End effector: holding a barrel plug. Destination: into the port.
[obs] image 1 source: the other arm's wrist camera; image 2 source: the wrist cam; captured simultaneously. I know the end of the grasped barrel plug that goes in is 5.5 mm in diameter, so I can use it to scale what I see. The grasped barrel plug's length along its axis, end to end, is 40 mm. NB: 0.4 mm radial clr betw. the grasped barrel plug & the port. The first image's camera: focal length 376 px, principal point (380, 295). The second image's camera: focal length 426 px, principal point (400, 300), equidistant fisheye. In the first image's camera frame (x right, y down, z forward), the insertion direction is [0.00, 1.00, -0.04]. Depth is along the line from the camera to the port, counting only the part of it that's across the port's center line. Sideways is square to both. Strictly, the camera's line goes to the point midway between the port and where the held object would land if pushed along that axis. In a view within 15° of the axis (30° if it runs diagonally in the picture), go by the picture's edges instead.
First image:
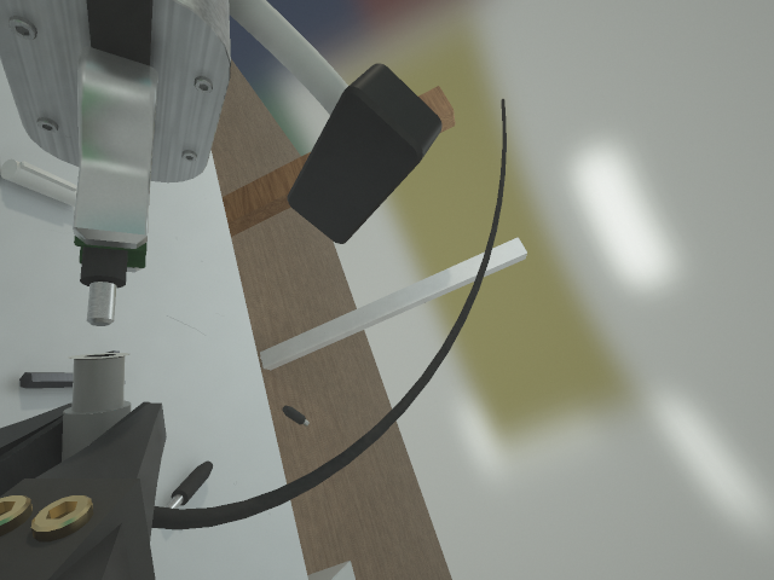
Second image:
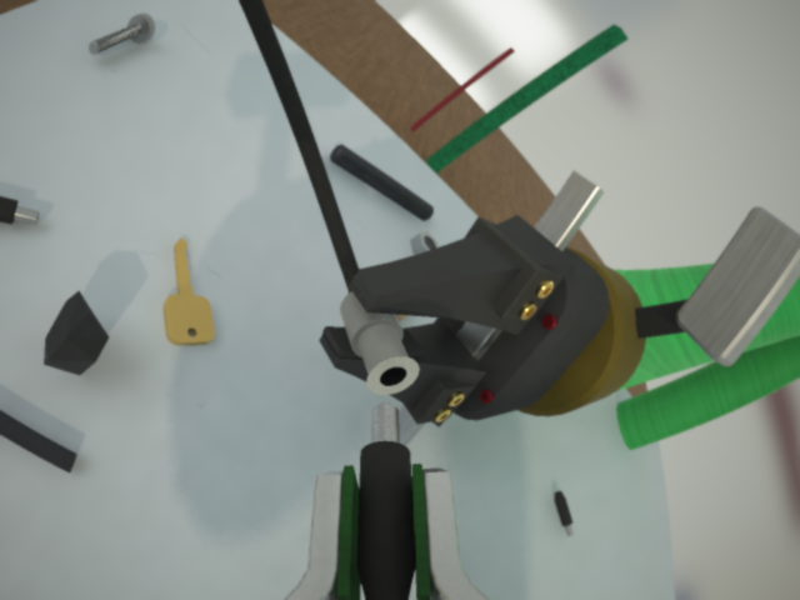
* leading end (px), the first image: (100, 324)
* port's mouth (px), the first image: (100, 355)
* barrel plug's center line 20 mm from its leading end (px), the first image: (106, 250)
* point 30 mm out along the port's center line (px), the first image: (103, 230)
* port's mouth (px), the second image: (393, 376)
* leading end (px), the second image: (385, 408)
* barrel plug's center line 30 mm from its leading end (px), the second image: (386, 548)
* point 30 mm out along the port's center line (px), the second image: (445, 495)
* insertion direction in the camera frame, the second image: [-0.32, -0.60, 0.74]
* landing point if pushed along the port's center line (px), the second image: (375, 382)
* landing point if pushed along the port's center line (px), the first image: (99, 354)
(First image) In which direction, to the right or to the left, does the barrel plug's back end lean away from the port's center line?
right
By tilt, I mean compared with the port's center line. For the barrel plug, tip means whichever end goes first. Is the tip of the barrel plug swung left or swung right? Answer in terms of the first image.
It's swung left.
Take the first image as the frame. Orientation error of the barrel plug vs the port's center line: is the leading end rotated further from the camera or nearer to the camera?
nearer
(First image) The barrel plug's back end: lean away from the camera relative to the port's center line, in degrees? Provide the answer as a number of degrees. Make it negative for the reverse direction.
+16.9
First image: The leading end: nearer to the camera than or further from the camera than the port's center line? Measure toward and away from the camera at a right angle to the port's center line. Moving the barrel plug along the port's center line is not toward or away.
further
